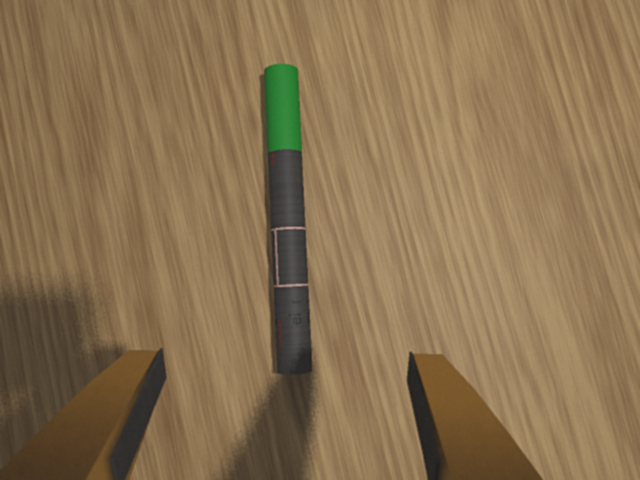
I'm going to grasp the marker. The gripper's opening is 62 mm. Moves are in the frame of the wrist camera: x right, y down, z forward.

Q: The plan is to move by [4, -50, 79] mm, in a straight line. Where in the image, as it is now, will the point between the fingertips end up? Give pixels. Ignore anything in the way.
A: [307, 193]

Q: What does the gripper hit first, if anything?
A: Nothing

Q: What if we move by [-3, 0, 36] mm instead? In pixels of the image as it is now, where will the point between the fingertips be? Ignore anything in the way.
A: [284, 338]

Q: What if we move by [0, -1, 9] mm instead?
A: [288, 354]
